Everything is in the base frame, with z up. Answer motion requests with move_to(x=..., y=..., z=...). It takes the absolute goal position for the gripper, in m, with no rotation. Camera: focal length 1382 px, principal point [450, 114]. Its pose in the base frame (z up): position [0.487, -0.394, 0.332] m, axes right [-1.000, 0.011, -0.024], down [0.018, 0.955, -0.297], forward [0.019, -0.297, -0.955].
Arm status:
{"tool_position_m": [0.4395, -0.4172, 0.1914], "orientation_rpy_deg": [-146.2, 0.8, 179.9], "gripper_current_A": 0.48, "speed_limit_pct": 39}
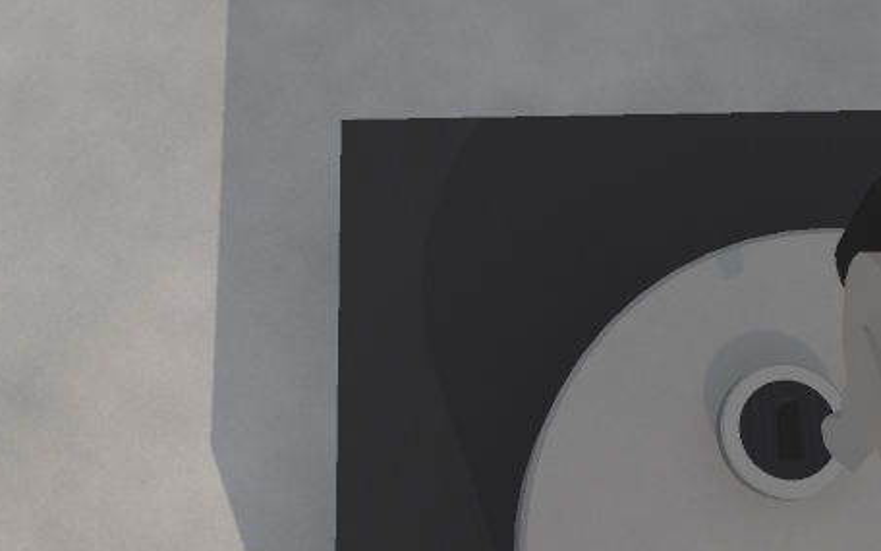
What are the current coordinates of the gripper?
[0.4395, -0.4172, 0.1914]
